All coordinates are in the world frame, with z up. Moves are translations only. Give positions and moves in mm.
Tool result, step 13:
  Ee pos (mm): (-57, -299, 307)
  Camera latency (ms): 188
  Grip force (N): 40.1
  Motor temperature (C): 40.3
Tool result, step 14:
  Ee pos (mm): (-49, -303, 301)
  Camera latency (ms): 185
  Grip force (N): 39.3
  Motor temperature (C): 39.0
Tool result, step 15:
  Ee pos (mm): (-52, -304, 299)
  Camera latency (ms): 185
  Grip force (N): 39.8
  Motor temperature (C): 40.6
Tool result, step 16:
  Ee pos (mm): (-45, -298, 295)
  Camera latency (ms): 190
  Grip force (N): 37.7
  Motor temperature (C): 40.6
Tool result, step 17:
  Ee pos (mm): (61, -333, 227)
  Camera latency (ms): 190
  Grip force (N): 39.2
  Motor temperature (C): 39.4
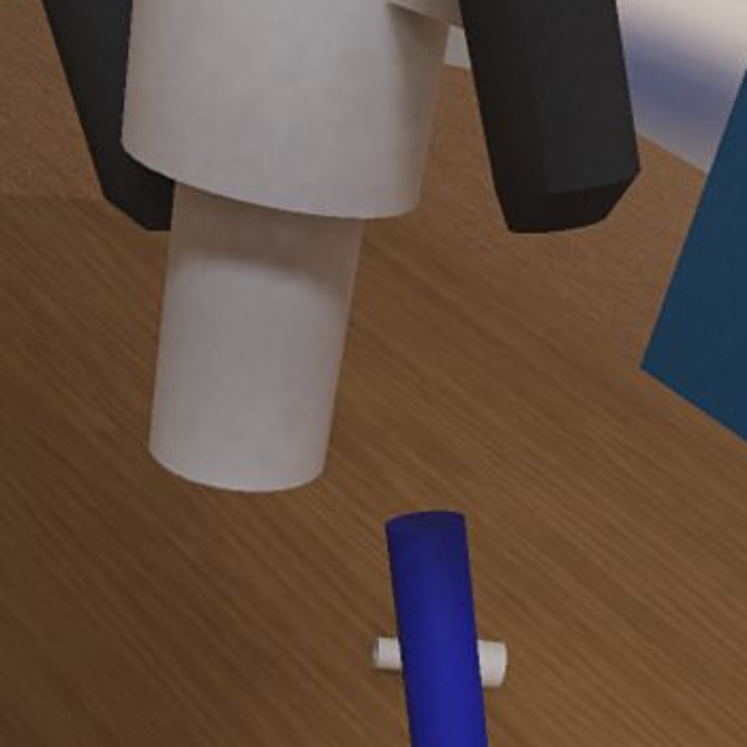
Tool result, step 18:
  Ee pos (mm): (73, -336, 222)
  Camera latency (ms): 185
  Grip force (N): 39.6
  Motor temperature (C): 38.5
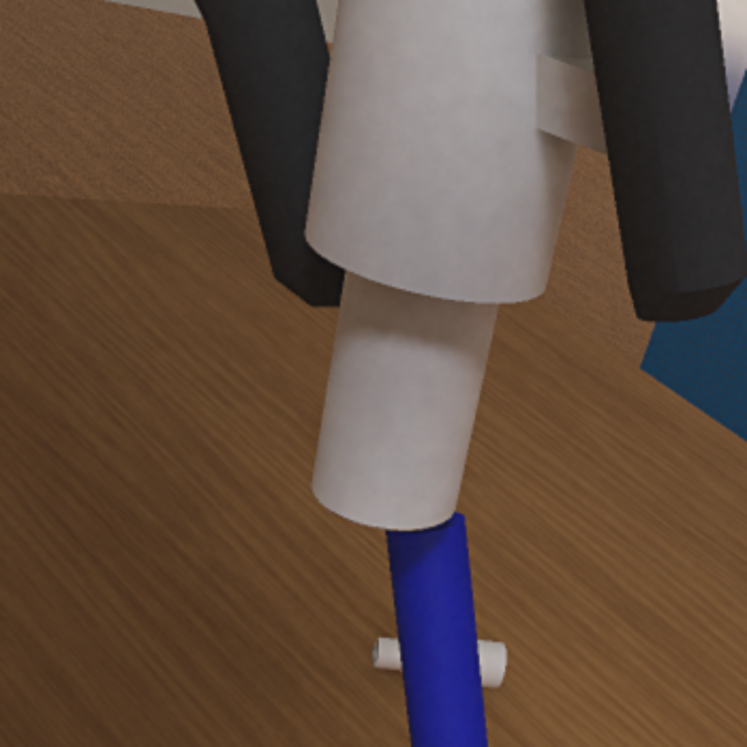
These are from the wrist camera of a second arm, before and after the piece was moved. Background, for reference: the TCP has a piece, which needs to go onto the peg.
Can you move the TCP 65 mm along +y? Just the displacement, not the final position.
(0, 65, 0)
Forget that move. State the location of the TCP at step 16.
(-45, -298, 295)
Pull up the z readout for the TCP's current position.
222
